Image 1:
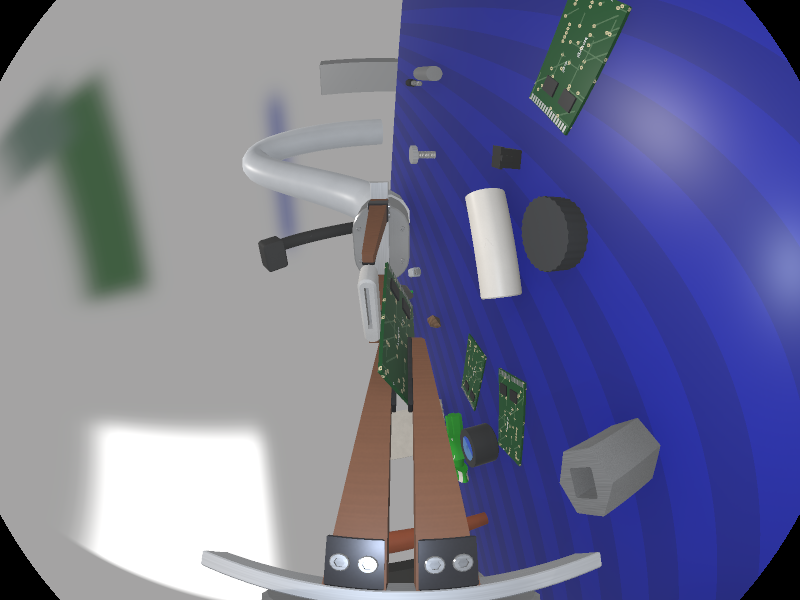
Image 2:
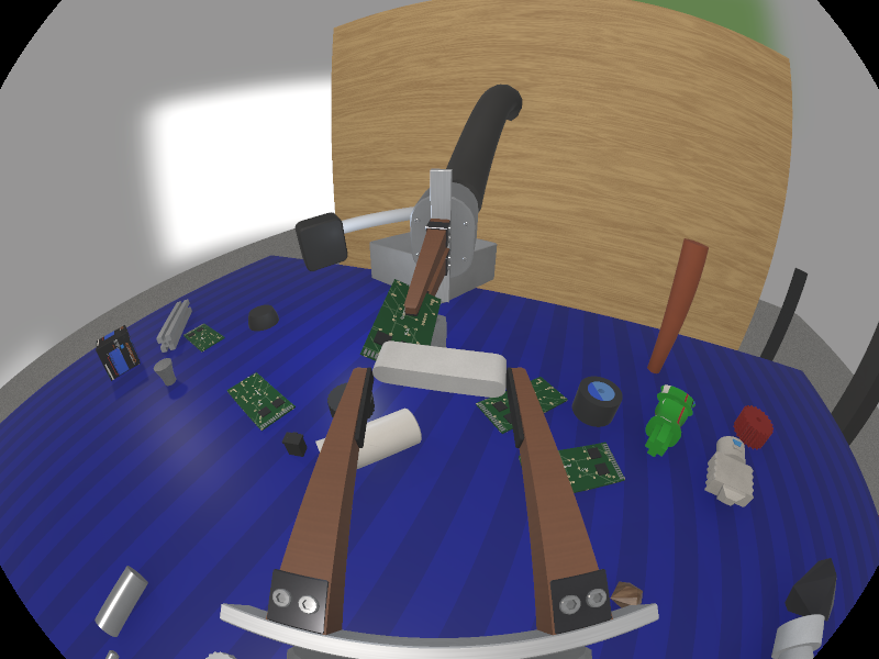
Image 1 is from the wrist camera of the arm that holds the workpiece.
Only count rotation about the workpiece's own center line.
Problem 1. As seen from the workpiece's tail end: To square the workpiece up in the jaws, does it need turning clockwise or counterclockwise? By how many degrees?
Clockwise, 24°
